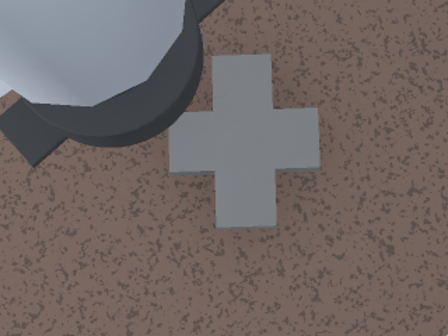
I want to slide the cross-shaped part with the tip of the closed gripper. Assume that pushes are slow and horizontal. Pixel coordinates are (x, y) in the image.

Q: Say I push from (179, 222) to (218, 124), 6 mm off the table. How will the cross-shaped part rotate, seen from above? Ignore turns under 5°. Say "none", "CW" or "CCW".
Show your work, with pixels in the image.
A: In the image, it goes mostly up.
The center of mass is at (244, 142).
The push's line passes left of the center of mass.
Pushing up, left of the center of mass, turns it clockwise.
Answer: CW
